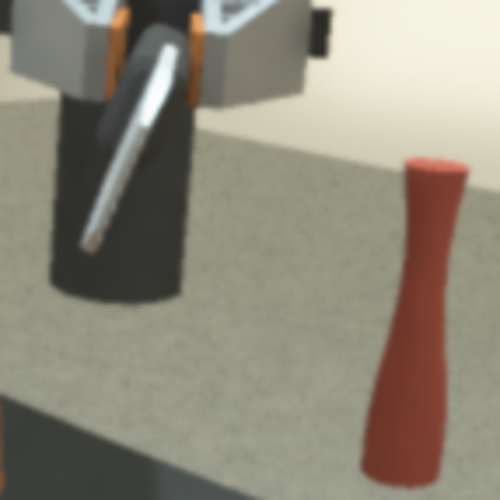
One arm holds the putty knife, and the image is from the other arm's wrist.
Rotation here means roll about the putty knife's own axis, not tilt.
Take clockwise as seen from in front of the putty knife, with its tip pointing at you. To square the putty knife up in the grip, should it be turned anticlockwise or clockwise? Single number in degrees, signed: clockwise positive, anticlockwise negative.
-20
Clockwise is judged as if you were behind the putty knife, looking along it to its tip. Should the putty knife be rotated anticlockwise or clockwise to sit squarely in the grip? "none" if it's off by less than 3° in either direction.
clockwise
